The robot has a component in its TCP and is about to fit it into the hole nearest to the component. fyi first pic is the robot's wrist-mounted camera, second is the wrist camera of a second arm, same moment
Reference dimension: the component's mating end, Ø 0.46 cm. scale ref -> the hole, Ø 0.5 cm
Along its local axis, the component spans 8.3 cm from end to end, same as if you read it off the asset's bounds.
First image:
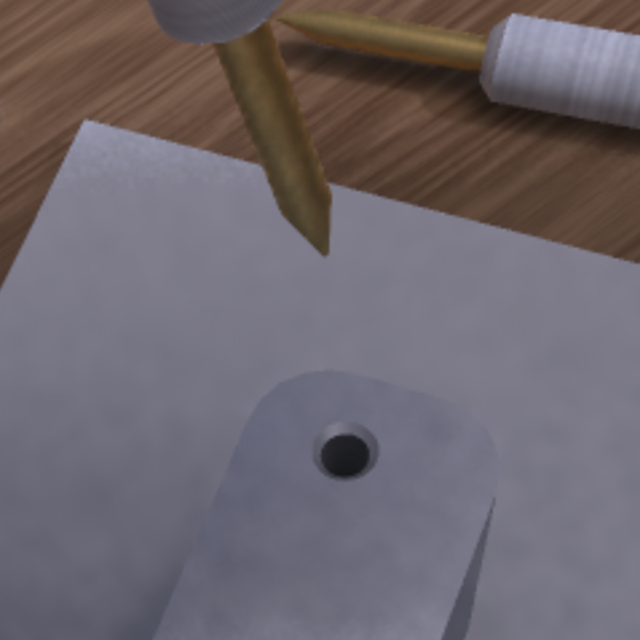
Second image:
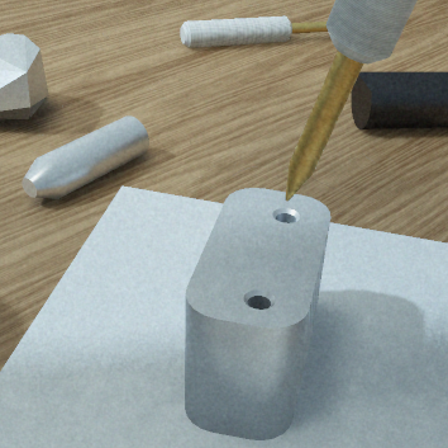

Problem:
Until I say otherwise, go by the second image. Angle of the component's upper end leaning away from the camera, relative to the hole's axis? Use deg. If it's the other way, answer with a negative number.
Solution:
-2
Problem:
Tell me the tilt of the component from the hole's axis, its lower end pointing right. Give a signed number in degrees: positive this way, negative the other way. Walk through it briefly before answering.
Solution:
Lower end at [286, 200]
30 mm back along its center line: [356, 43]
If it were straight, that would be at [305, 26]
The difference has a component of 52.4 px right
At about 6.46 px/mm, that's 52.4 / 6.46 = 8.1 mm
Its upper end leans asin(8.1 / 30) = 16° that way, so its lower end points left
=> -16
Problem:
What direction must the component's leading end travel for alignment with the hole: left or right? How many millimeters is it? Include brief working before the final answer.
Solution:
Lower end at [286, 200], hole at [259, 299]
Gap along the axis ≈ 26.4 mm
Pushed straight in, it lands at [274, 314]
Its miss has a component of 16.1 px right
Scale that way ≈ 4.81 px/mm
Offset = 16.1 / 4.81 = 3.3 mm
=> Left, 3.3 mm
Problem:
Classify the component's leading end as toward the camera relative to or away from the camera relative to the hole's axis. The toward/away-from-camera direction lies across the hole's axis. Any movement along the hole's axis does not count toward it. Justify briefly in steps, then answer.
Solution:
The second image: lower end at [286, 200], hole at [259, 299]
The first image: lower end at [325, 253], hole at [345, 451]
Let g be the gap along the axis, d the offset away from the second image's camera, and s the offset to the right in the second image
s ≈ 3.3 mm
In the second image it looks 18.3 mm out along the axis: 0.8 g + 0.6 d - 0.01 s = 18.3
In the first image it looks 17.4 mm out along the axis: 0.49 g - 0.86 d + 0.17 s = 17.4
Solving: g = 26.3 mm, d = -4.6 mm
=> Toward
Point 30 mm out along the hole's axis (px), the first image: [351, 279]
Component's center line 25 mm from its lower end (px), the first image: [245, 45]
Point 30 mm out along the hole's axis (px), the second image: [271, 167]
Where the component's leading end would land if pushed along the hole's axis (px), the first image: [323, 406]
